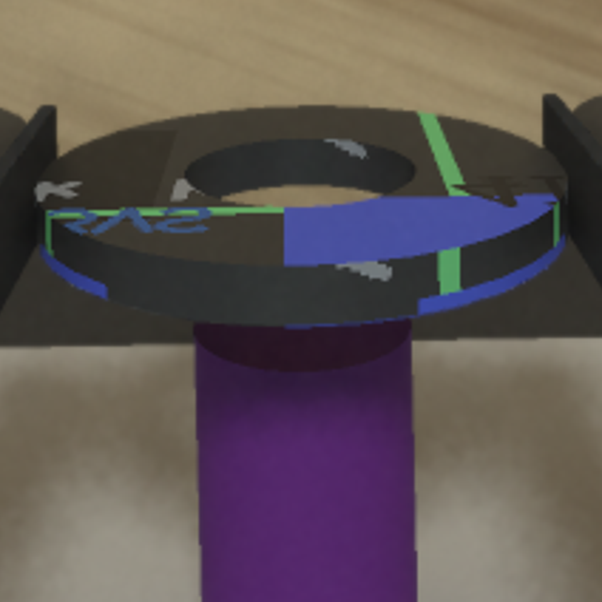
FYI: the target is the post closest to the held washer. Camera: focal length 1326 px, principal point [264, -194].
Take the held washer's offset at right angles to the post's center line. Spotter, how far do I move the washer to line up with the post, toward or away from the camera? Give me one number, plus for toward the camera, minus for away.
-2.2 mm
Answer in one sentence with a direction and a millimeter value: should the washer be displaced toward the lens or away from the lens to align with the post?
It should be displaced 2.2 mm away from the lens.
